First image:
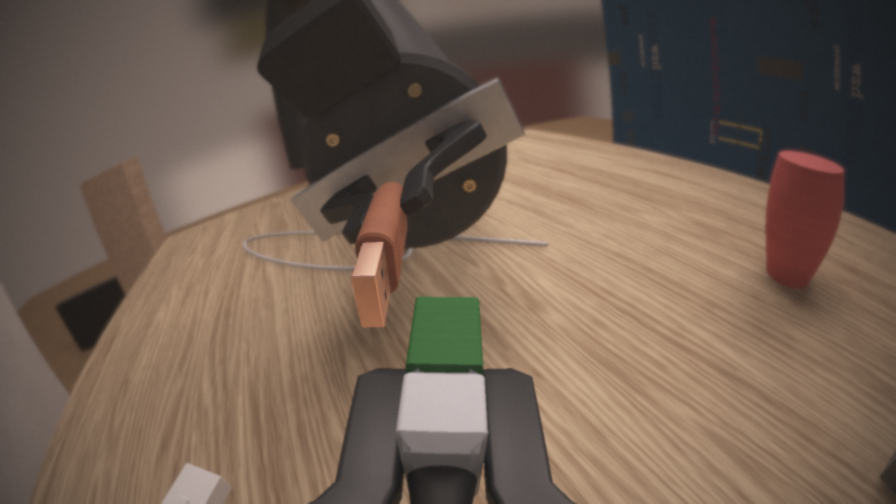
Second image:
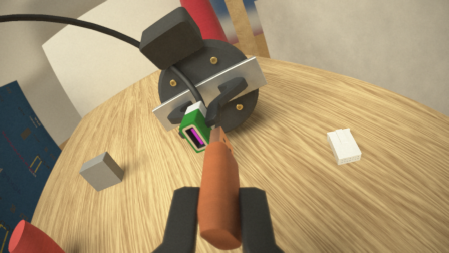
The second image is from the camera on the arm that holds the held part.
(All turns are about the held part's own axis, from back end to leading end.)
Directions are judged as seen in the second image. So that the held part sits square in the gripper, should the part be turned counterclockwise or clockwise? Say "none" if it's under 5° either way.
clockwise
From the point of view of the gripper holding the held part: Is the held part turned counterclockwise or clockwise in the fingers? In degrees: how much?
26.8° counterclockwise
